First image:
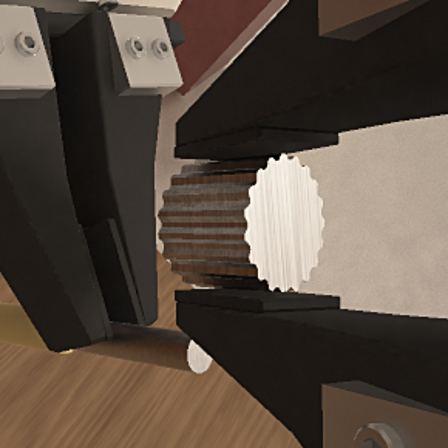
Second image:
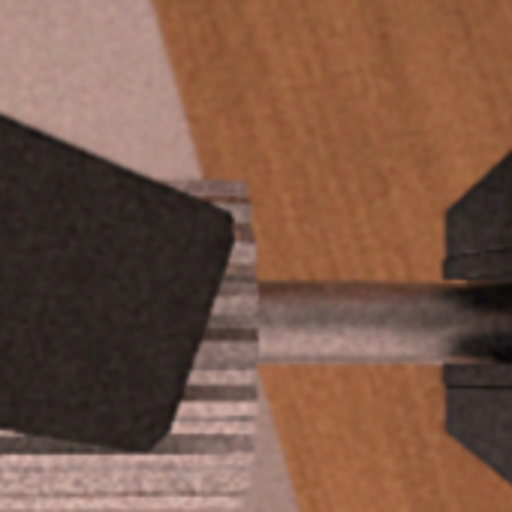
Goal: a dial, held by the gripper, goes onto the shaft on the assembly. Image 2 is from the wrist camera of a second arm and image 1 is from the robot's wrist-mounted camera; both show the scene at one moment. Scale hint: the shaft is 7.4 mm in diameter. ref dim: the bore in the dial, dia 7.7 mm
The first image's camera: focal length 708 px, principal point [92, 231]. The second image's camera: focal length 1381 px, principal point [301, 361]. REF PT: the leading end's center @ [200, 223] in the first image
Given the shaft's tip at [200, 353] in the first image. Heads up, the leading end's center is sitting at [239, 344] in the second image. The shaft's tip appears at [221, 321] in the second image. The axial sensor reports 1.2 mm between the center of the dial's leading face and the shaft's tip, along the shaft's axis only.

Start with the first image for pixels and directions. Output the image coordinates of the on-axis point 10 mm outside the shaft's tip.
[244, 360]
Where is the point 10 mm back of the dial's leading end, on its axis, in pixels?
[245, 224]
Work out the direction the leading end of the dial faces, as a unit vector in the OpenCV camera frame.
[-0.66, -0.01, 0.75]
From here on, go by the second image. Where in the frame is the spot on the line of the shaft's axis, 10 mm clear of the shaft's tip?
[105, 320]
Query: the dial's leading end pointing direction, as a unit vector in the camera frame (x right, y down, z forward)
[0.99, 0.00, 0.15]
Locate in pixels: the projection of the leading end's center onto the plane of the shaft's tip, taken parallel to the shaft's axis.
[257, 344]
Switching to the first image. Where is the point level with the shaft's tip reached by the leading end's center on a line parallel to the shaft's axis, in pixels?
[195, 224]
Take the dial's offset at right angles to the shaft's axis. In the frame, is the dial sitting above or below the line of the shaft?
Above
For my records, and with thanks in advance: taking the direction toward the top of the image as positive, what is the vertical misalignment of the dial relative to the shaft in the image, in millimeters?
+23.7 mm
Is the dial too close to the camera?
Yes.
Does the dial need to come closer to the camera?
No.
